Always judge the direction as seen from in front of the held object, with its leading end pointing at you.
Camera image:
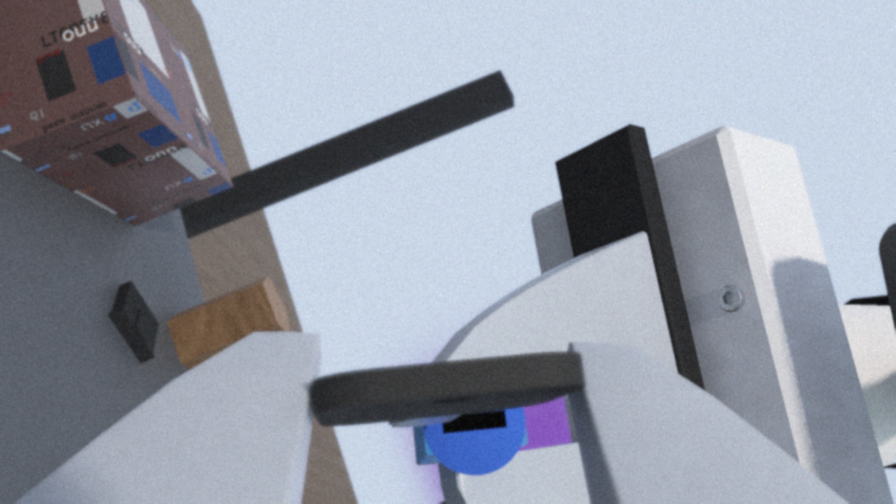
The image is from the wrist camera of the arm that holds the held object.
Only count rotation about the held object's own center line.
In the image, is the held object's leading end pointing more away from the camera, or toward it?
away
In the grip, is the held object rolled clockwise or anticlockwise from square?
clockwise
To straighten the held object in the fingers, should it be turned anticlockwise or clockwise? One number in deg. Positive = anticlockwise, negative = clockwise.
8
